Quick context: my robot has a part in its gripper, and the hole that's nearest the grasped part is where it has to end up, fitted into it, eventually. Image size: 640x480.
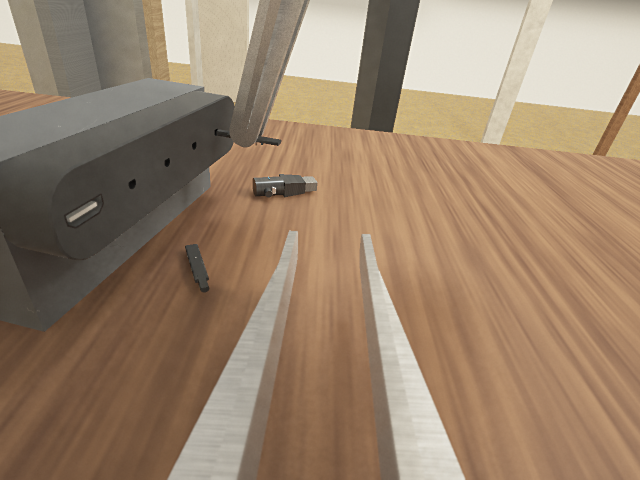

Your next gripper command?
It's lined up and straight, so slide it straight in.
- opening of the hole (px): (216, 131)
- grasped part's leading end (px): (217, 132)
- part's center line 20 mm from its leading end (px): (255, 138)
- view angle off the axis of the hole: 65 degrees
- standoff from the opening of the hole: 1.0 mm
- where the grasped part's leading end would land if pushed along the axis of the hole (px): (216, 131)
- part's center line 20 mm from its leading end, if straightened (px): (255, 138)
